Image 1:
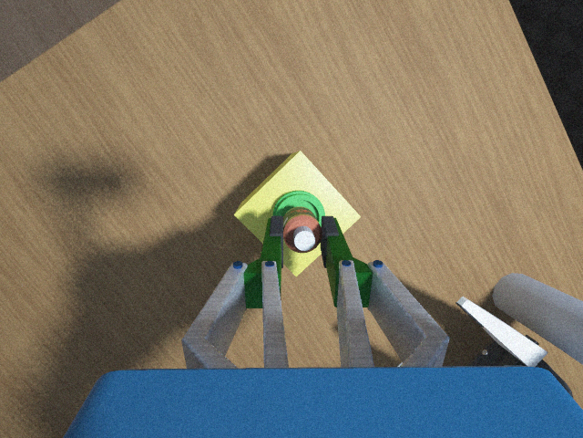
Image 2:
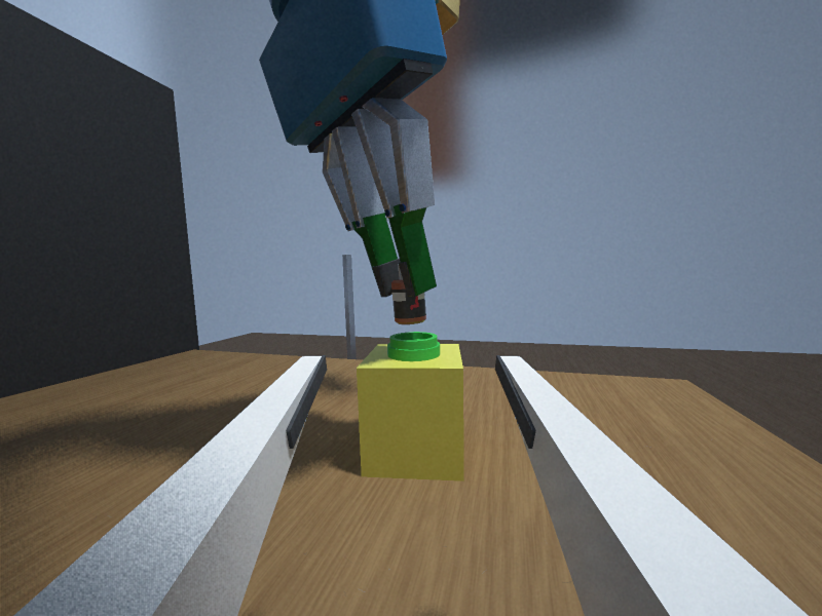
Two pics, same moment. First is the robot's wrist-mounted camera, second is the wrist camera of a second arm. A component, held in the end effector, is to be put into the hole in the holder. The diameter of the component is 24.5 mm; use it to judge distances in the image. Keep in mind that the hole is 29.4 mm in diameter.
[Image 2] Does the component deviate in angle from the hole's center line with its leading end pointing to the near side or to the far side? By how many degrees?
1° to the far side
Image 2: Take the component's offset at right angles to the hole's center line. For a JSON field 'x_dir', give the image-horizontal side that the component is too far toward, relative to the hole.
left
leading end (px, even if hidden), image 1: [299, 222]
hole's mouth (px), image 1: [300, 218]
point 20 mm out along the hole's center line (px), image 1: [302, 223]
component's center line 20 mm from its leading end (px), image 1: [301, 229]
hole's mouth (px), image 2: [413, 336]
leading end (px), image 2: [410, 322]
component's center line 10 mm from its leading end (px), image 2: [409, 309]
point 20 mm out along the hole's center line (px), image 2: [412, 310]
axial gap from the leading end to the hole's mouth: 0.0108 m
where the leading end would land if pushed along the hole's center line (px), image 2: [411, 336]
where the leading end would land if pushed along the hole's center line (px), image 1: [297, 220]
